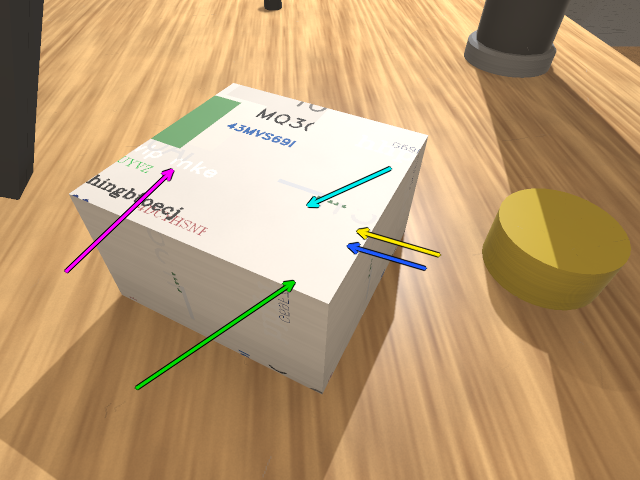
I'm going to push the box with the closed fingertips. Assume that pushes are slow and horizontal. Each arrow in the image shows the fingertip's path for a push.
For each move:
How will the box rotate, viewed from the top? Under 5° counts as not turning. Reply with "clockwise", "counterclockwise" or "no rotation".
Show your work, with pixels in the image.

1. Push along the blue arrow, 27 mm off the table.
Center of mass: (271, 216)
Path: (424, 268) to (349, 246)
Looking along the push, its line passes 2 mm right of the center of mass.
That leaves almost no lever to turn it.
Answer: no rotation
